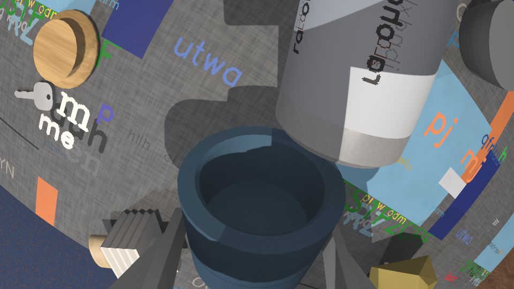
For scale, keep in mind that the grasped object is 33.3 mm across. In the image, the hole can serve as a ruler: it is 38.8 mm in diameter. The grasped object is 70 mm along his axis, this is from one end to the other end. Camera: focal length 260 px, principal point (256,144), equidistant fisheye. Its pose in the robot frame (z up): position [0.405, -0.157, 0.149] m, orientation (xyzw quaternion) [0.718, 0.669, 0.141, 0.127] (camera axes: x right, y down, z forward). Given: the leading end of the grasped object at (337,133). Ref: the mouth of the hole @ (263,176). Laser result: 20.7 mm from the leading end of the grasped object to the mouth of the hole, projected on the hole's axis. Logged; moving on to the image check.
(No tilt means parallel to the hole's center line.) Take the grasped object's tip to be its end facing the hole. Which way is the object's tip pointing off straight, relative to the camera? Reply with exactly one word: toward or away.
toward
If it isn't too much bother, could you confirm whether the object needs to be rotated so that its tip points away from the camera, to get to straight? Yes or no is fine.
Yes
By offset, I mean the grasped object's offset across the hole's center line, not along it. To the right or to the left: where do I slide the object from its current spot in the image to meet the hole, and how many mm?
To the left, 16.6 mm
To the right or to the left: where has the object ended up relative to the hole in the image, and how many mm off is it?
To the right, 16.6 mm
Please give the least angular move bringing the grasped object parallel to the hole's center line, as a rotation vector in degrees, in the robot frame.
[3, 8, 5]
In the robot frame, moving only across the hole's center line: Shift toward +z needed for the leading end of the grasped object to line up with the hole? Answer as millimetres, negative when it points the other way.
-3.4
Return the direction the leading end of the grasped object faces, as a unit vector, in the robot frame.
[0.96, -0.23, -0.17]
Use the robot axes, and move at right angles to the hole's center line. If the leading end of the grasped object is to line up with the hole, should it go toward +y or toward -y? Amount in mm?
16.0 mm -y
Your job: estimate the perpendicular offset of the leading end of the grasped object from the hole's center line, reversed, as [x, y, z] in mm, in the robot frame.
[-3.6, -16.0, -3.4]
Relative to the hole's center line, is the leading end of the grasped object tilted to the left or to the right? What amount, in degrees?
2° left
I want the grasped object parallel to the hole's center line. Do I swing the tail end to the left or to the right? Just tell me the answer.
left
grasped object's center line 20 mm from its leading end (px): (363,57)
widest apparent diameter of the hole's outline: 128 px
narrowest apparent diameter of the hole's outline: 94 px
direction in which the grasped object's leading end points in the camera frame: [-0.18, 0.84, 0.51]
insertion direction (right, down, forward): [-0.10, 0.77, 0.63]
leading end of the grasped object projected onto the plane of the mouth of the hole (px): (317,187)
